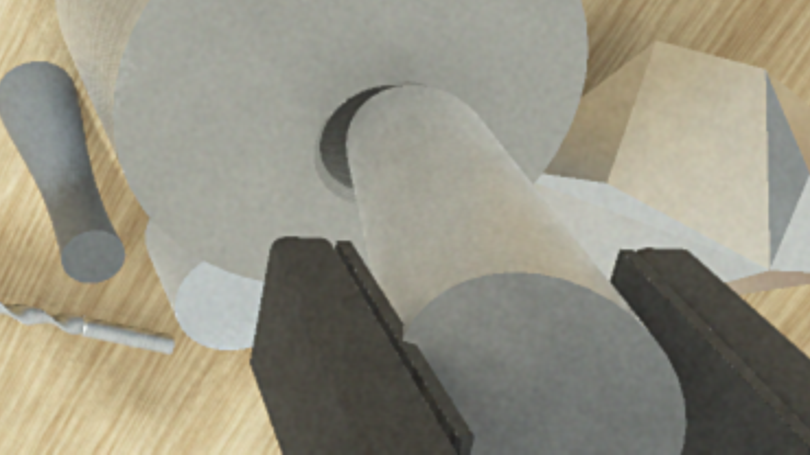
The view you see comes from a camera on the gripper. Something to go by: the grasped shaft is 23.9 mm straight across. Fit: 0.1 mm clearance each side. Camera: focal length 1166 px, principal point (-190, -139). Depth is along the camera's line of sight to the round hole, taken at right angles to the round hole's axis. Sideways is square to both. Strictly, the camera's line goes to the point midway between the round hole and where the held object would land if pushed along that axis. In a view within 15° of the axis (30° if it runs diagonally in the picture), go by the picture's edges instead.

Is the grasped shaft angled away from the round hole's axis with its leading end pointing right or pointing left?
right
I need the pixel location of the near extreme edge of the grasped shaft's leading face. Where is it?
(374, 95)
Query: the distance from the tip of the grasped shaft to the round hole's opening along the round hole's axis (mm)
10
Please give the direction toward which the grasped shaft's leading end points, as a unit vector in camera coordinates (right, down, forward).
[0.38, 0.01, 0.93]
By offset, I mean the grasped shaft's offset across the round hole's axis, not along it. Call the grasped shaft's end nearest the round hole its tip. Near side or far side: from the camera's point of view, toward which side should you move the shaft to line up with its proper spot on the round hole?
Far side
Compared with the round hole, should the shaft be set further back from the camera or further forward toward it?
Further back
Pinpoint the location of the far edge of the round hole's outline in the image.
(421, 184)
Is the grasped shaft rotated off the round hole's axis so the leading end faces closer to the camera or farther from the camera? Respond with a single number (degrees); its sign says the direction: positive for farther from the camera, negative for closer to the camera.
30
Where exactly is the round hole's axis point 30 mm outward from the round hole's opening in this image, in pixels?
(472, 246)
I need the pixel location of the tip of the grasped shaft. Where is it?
(418, 150)
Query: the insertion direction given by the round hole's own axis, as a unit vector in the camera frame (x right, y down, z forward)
[-0.01, -0.34, 0.94]
